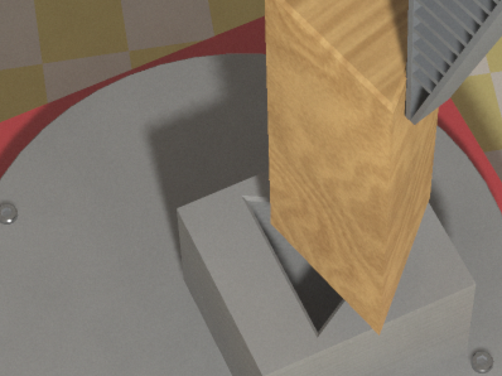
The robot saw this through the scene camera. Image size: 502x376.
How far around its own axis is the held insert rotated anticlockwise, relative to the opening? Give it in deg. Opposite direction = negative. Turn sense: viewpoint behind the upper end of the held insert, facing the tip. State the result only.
15
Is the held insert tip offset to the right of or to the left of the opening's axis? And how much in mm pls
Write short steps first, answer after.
Tip at (359, 253), opening at (324, 245)
Gap along the axis ≈ 11.8 mm
Pushed straight in, it lands at (359, 273)
Its miss has a component of 35.3 px to the right
Scale that way ≈ 3.69 px/mm
Offset = 35.3 / 3.69 = 9.6 mm
=> right, 9.6 mm
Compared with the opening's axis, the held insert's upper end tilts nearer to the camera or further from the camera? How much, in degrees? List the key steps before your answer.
If it were straight, the held insert would be seen about 28° from end-on
It's seen about 28° from end-on
Its upper end leans 28 - 28 = 0°
=> 0°
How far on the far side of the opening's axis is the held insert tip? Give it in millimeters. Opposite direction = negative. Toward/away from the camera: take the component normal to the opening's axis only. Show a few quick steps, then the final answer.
Tip at (359, 253), opening at (324, 245)
Gap along the axis ≈ 11.8 mm
Pushed straight in, it lands at (359, 273)
Its miss has a component of 26.5 px nearer to the camera
Scale that way ≈ 3.28 px/mm
Offset = 26.5 / 3.28 = 8.1 mm
=> -8.1
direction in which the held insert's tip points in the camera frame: [0.04, 0.52, 0.85]
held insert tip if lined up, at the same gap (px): (324, 225)
